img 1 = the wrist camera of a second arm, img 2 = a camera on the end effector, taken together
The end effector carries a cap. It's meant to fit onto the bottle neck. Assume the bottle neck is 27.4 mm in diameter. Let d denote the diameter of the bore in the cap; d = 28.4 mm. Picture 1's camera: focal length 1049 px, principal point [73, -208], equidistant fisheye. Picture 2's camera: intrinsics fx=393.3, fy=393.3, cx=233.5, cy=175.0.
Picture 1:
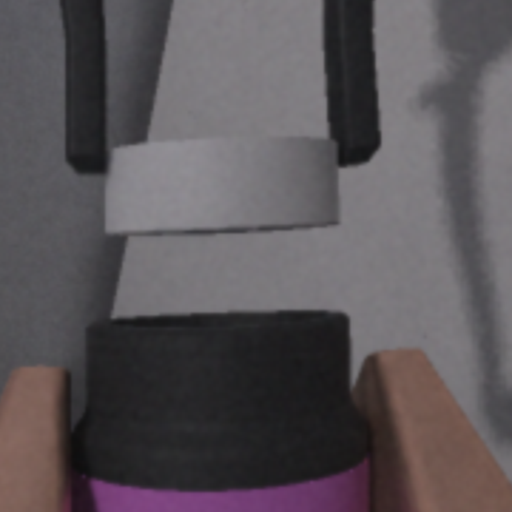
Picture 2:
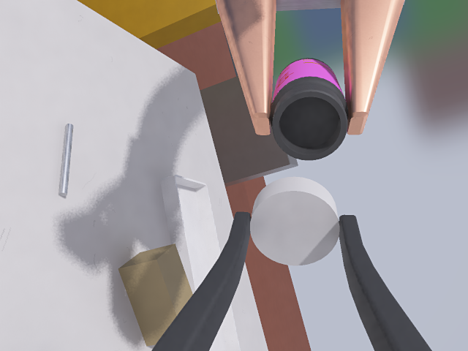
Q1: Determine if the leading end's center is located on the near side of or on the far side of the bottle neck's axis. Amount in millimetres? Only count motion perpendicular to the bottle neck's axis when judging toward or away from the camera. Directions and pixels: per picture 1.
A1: Far side, 31.5 mm
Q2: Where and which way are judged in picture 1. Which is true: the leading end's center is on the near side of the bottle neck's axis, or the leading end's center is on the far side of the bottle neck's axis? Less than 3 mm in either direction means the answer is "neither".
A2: Far side
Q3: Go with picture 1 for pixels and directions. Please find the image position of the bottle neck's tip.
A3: [218, 319]
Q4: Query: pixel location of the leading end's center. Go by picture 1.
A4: [223, 231]
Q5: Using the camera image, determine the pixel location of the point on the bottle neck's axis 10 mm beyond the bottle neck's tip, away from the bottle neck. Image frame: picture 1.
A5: [216, 226]
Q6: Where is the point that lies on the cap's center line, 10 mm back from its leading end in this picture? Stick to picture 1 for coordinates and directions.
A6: [221, 159]
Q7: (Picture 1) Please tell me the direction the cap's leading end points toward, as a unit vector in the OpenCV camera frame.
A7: [0.00, 0.90, -0.43]
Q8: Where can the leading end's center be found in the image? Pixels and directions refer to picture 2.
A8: [294, 213]
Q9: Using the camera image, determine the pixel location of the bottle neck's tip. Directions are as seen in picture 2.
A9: [309, 127]
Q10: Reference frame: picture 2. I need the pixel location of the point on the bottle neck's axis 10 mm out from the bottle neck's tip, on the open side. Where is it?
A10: [310, 136]
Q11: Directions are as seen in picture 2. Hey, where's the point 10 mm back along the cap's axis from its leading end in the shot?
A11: [294, 228]
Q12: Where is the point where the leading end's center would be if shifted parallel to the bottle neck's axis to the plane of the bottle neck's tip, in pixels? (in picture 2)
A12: [294, 200]
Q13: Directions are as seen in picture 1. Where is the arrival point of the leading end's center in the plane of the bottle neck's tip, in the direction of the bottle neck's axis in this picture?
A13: [224, 304]
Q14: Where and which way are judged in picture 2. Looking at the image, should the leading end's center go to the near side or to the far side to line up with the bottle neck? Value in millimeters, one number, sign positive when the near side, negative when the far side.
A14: +30.9
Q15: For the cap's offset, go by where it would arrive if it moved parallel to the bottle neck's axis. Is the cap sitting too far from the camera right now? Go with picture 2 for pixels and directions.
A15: Yes
